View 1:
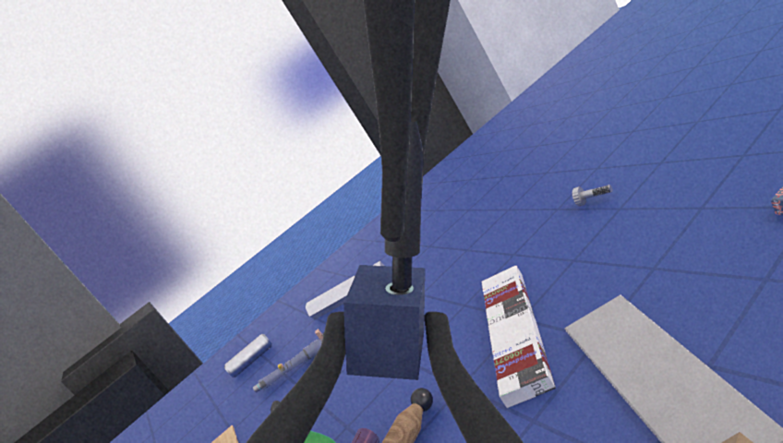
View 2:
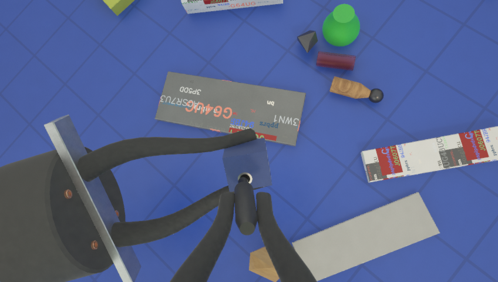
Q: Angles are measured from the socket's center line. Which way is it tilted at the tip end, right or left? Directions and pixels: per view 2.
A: left
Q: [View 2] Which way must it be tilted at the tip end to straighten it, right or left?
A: right
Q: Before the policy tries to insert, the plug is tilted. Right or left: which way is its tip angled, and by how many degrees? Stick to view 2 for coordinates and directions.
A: Left, 3 degrees
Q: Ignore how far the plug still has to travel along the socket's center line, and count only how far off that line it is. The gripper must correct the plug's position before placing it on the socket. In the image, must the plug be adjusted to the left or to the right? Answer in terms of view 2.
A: To the right
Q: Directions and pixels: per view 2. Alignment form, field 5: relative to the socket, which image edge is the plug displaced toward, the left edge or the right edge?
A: Left edge
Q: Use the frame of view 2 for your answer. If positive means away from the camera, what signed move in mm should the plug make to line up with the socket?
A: -1 mm
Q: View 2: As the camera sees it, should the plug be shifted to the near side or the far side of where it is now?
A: the near side
